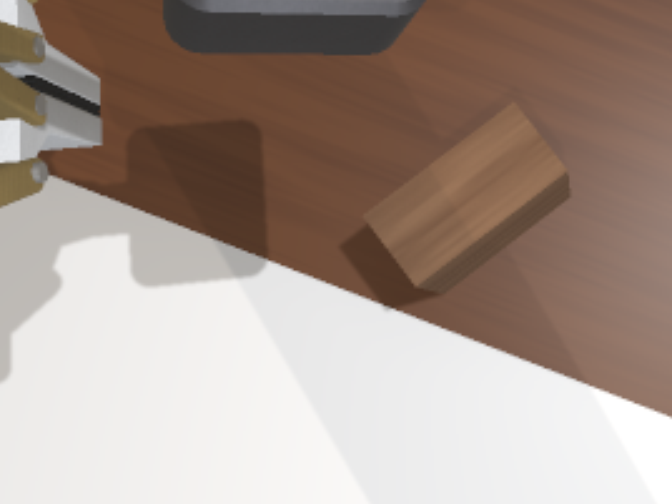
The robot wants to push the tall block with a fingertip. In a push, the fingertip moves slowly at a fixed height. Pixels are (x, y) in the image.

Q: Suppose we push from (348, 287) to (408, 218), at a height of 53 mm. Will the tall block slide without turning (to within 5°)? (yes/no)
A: no
